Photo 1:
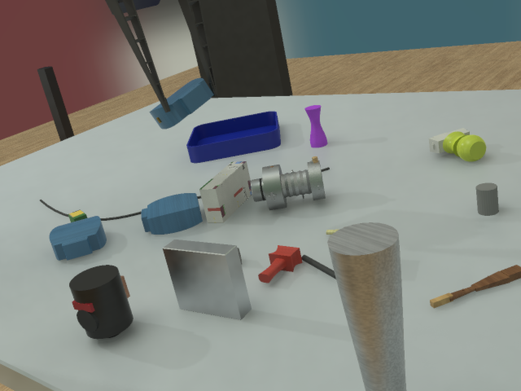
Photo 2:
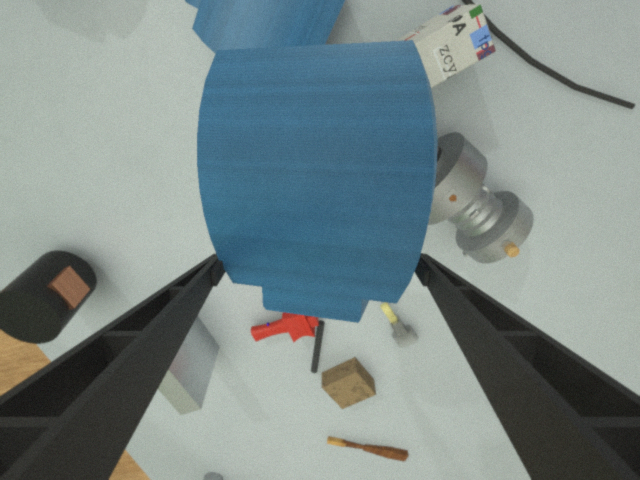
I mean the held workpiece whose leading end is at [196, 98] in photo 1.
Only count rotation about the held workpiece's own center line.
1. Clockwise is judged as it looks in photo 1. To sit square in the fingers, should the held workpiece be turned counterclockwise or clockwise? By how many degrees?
clockwise, 16.9°
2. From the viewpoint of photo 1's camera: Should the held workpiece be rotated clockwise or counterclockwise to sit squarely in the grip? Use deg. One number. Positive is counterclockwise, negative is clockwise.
-16.9
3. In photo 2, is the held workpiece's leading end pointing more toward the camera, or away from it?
away
